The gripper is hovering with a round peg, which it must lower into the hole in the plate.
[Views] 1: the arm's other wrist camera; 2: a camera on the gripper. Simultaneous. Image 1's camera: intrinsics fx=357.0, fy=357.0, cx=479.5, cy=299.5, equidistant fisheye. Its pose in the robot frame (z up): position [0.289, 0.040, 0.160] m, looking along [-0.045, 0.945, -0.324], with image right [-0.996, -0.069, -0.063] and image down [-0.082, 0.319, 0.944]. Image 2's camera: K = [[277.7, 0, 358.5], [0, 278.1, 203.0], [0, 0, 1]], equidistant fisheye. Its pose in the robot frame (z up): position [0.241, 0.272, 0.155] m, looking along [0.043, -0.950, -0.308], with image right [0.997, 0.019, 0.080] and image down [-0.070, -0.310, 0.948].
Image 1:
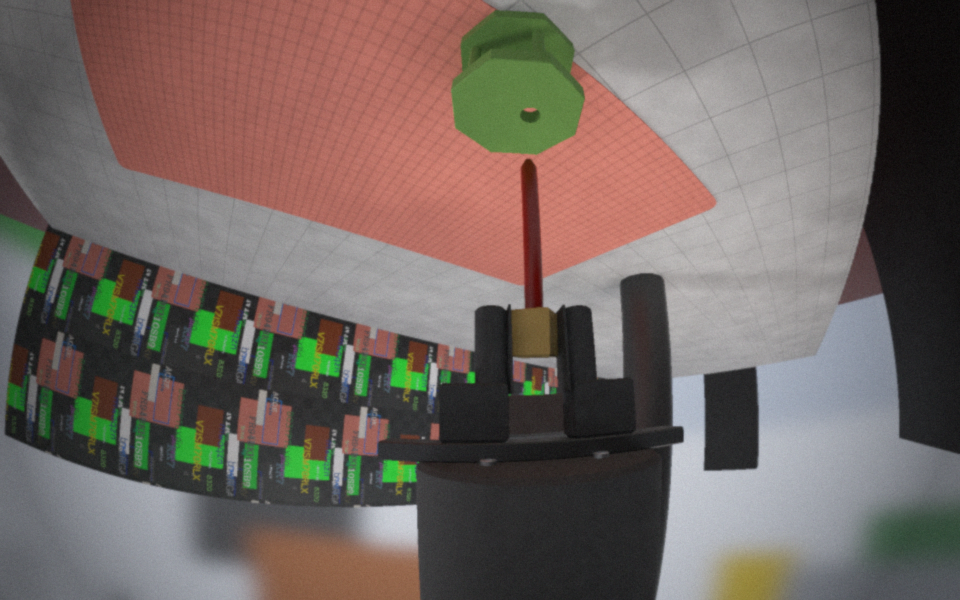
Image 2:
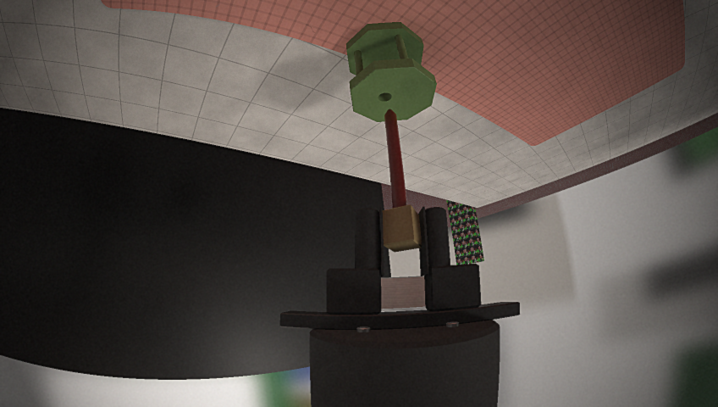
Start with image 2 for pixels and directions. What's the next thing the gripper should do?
Tilt the round peg's rear end 7 deg away from the camera, pivoting on its tip. Shift the round peg 1.4 mm left and 8.9 mm away from the camera. Then slide it straight in.
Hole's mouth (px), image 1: [530, 115]
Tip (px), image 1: [528, 160]
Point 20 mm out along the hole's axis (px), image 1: [531, 149]
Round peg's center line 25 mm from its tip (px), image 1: [531, 215]
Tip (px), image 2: [389, 110]
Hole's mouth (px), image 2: [384, 97]
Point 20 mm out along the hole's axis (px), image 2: [389, 123]
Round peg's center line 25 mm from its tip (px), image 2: [393, 146]
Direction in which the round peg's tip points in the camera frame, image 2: [-0.02, -0.91, 0.42]
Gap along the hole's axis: 17.5 mm
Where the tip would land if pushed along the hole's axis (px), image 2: [385, 87]
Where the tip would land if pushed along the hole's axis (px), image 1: [527, 130]
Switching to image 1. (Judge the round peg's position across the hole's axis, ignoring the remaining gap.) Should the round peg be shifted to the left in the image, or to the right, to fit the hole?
It should be shifted to the right.
